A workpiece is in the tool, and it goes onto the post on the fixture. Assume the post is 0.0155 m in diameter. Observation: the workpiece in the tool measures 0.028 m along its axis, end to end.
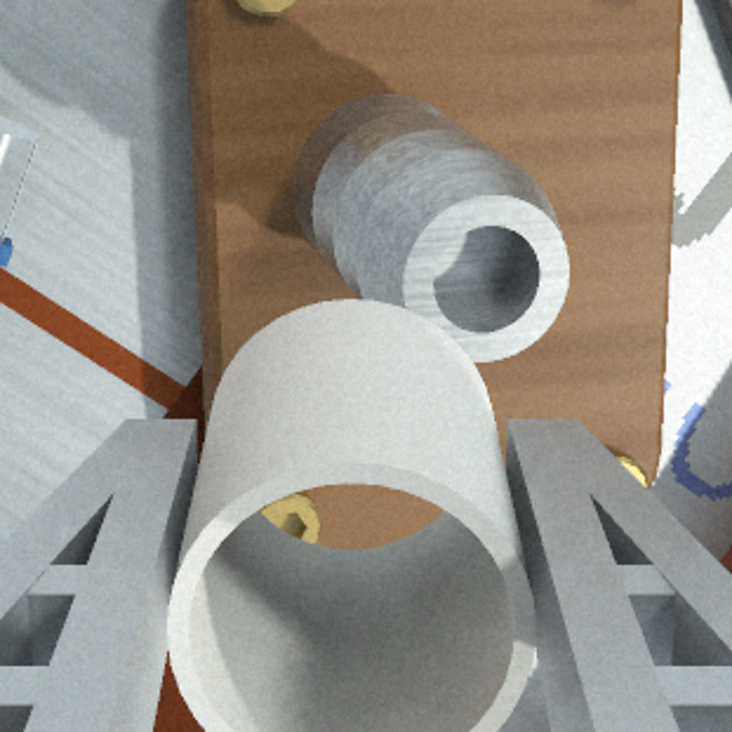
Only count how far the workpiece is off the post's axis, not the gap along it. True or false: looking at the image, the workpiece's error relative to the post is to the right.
False
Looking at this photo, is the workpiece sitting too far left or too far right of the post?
It's sitting too far left.
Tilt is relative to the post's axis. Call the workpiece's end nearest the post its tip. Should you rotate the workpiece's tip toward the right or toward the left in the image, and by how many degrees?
Toward the left, 14°
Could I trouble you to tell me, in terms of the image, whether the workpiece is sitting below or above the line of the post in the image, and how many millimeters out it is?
Below, 6.1 mm
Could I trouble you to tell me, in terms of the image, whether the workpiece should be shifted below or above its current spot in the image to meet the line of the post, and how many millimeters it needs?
Above, 6.1 mm
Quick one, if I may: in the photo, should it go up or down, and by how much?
Up, 6.1 mm
